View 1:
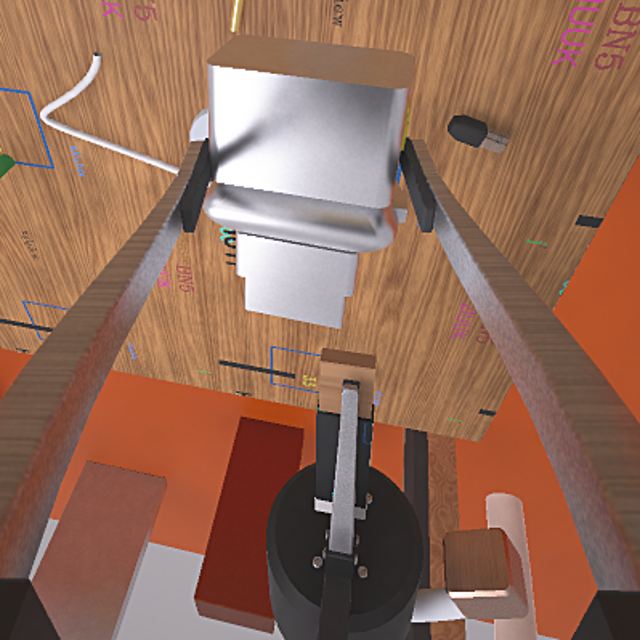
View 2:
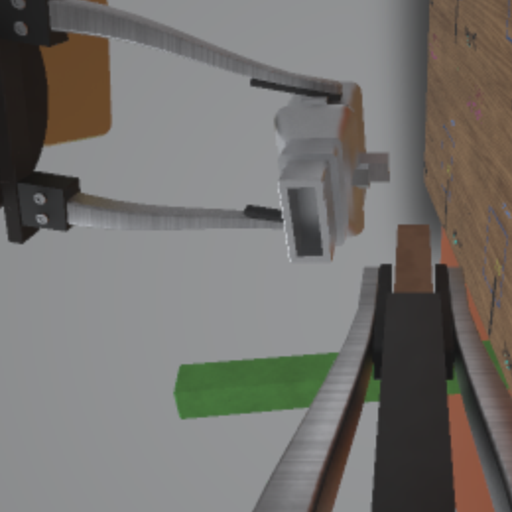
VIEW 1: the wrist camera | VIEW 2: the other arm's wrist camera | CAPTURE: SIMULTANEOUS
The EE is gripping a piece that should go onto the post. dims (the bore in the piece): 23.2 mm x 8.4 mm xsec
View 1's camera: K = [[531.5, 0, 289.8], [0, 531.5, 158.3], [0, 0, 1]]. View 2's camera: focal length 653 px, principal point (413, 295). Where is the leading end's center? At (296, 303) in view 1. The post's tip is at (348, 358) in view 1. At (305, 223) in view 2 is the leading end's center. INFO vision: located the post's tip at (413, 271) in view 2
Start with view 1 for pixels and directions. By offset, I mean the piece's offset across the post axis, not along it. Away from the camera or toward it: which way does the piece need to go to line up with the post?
away
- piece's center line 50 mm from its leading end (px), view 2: (325, 161)
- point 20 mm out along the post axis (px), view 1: (350, 321)
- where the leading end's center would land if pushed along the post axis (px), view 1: (299, 427)
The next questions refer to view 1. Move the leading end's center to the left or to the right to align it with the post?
right
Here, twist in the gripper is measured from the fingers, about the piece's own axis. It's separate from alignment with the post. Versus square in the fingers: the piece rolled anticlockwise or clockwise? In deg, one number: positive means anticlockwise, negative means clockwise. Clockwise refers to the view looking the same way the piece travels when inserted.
-12
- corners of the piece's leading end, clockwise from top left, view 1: (256, 279), (347, 296), (341, 330), (243, 310)
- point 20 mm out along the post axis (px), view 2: (413, 233)
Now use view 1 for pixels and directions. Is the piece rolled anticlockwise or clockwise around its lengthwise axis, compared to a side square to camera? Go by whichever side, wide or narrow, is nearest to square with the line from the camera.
clockwise
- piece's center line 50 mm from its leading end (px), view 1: (307, 153)
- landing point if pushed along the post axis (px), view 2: (268, 324)
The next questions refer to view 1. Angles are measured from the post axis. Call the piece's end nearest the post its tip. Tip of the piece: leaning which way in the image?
Left
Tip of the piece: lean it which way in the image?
Right
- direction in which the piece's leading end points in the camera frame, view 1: [-0.05, 0.87, 0.49]
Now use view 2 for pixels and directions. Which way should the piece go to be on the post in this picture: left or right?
right
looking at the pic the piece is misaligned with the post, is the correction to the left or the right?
to the right
